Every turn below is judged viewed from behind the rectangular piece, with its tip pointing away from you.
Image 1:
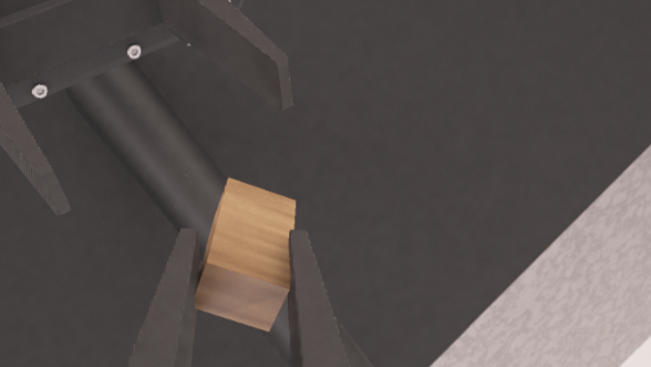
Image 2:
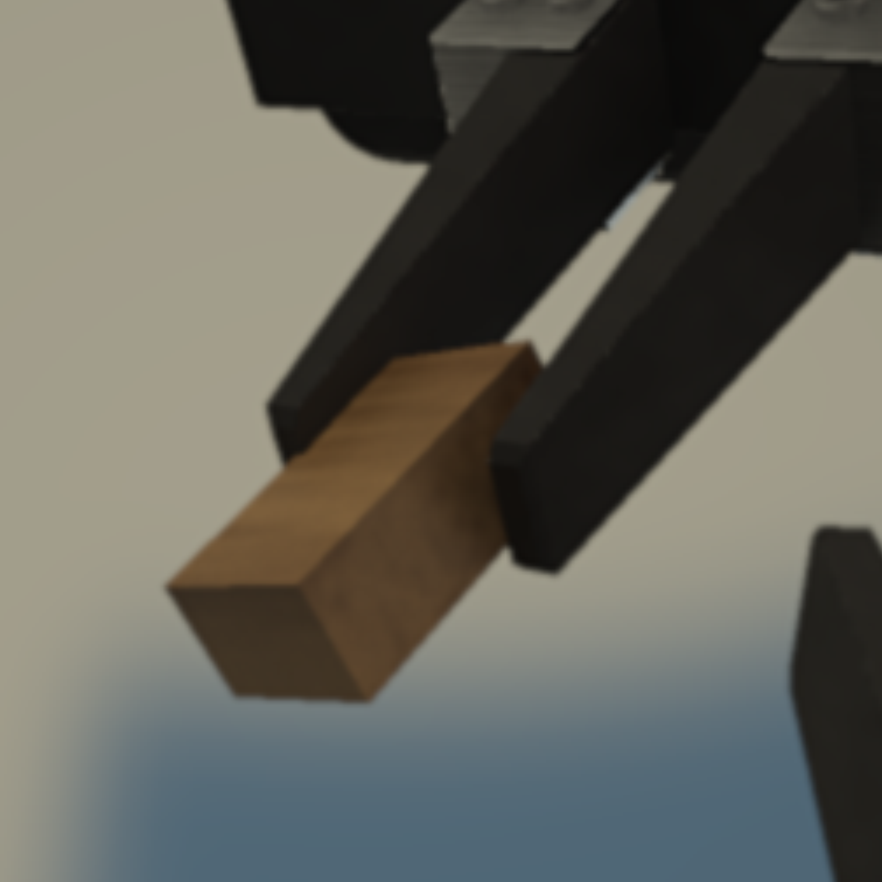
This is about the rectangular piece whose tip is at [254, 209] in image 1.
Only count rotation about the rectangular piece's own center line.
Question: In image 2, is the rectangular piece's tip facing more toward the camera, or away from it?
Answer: toward
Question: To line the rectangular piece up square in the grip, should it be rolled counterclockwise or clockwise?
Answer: counterclockwise
